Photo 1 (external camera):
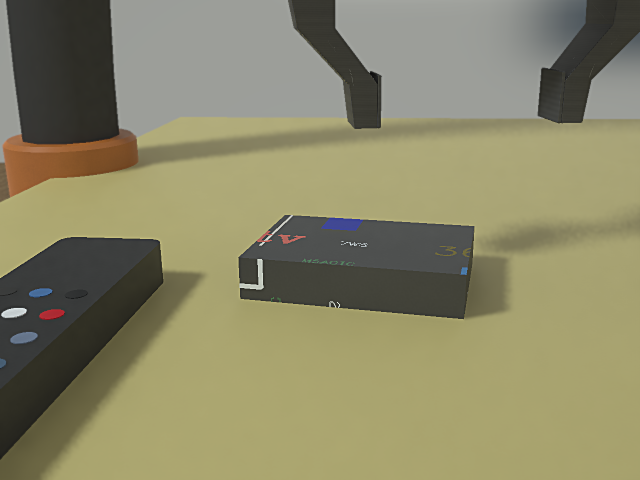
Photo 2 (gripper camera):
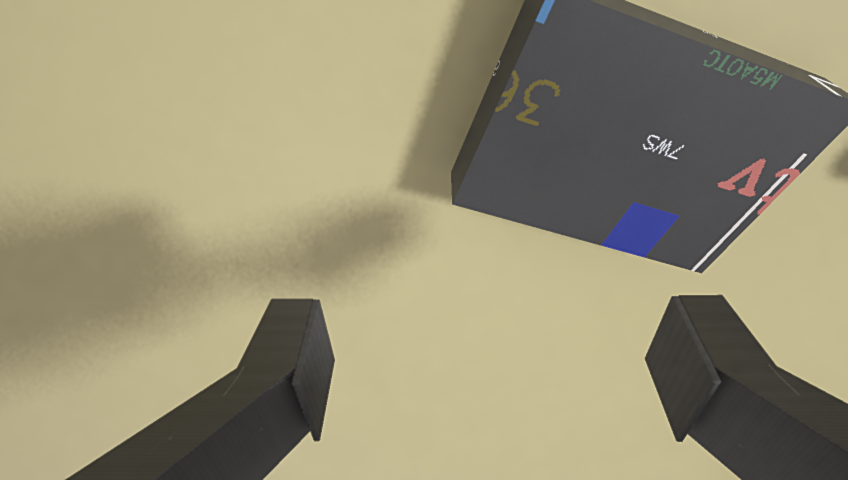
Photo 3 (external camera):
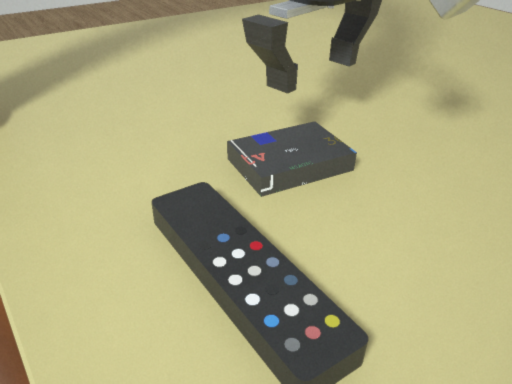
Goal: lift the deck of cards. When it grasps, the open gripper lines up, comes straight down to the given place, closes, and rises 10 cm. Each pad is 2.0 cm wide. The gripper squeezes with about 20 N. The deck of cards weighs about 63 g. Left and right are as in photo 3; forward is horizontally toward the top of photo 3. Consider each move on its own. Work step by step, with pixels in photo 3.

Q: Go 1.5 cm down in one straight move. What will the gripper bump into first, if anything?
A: Path of the gripper's tip: (313, 74) to (312, 92)
Height above the table: 5.9 cm to 4.4 cm
Nothing is in the way.
Answer: Nothing

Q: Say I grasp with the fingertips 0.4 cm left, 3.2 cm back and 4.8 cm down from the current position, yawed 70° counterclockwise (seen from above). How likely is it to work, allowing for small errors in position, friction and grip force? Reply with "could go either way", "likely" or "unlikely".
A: Open fingertips: (285, 129) and (332, 168)
Their height above the table: 1.2 cm
Way in: clear.
The fingers overlap it by 0.5 cm from their tips.
Width at the pads: 5.7 cm
Once gripped, the pads press on it head-on.
Weight: about 63 g
Center of mass: (290, 155), 1.6 cm horizontally from the middle of where it's gripped
The pads can hold that.
Answer: likely

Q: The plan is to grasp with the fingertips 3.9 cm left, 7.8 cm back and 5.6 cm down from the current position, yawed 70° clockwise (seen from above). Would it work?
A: Open fingertips: (220, 176) and (309, 199)
Their height above the table: 0.4 cm
Way in: clear.
The fingers overlap it by 1.3 cm from their tips.
They meet a corner or a slope.
That's too steep for friction to hold.
Answer: No.

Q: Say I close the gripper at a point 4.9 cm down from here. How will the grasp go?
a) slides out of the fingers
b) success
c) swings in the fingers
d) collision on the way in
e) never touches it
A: Open fingertips: (282, 143) and (332, 117)
Their height above the table: 1.0 cm
Way in: a finger hits the deck of cards at (273, 133).
Answer: d

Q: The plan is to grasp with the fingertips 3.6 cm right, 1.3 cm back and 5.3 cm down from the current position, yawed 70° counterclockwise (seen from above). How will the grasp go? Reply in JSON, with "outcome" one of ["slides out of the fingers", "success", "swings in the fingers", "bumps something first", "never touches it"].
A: Open fingertips: (328, 125) and (379, 161)
Their height above the table: 0.6 cm
Way in: clear.
Between the pads: nothing. They close 0.9 cm to the side of it.
Answer: {"outcome": "never touches it"}
